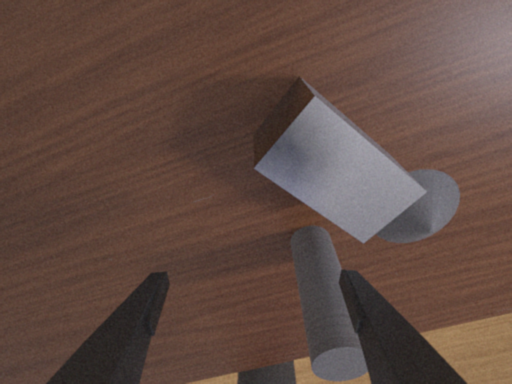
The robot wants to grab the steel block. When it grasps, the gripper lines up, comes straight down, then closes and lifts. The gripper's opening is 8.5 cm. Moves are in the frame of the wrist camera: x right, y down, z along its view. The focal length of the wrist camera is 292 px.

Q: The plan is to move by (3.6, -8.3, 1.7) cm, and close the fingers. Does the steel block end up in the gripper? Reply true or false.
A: false

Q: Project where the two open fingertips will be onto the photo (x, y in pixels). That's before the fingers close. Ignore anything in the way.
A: (243, 118) and (396, 117)

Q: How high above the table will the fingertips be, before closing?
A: 5.6 cm
